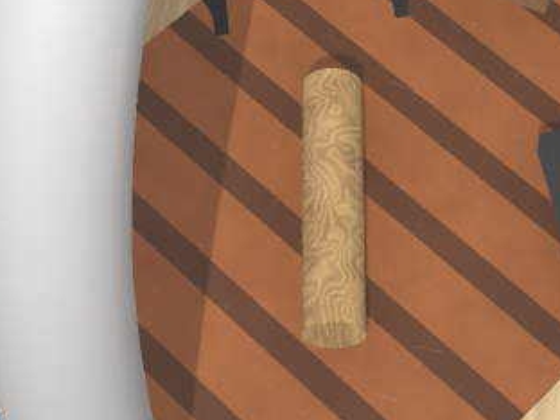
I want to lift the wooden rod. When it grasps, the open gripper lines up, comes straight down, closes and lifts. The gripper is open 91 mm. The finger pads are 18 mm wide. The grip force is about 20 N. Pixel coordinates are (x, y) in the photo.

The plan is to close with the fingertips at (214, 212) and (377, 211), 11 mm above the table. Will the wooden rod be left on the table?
No.
